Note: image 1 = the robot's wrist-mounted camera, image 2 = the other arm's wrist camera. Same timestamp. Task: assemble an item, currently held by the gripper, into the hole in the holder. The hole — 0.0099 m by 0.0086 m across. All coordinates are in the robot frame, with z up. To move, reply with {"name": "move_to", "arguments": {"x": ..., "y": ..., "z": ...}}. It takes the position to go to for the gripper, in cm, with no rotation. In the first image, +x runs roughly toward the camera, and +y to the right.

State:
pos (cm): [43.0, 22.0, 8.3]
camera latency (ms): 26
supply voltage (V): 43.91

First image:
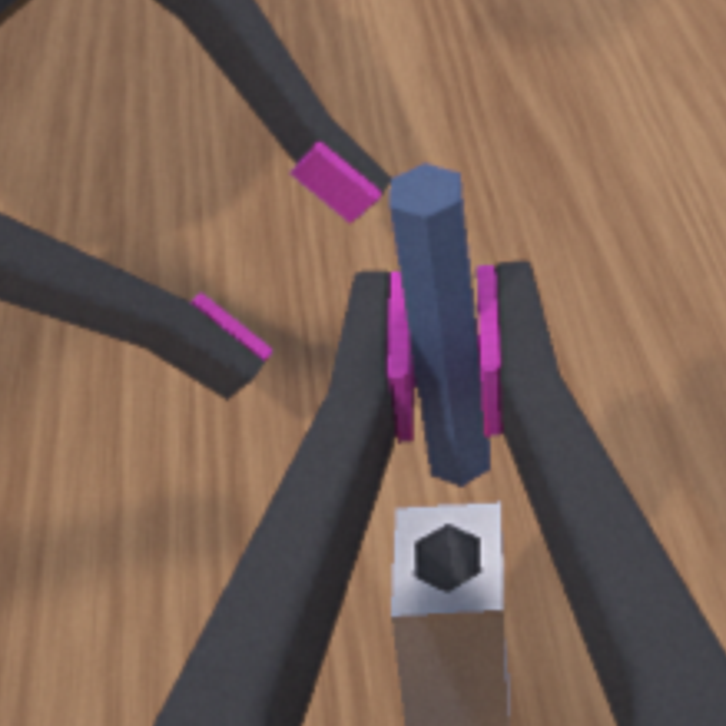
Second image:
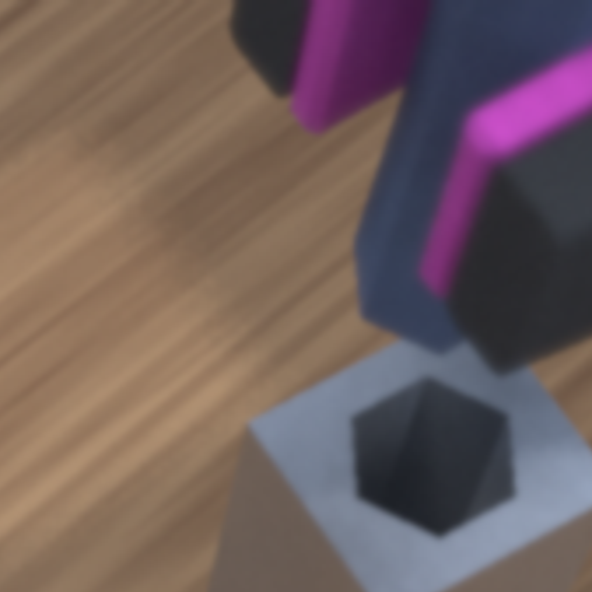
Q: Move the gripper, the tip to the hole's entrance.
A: {"name": "move_to", "arguments": {"x": 43.2, "y": 21.8, "z": 6.6}}

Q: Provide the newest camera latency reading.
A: 26 ms
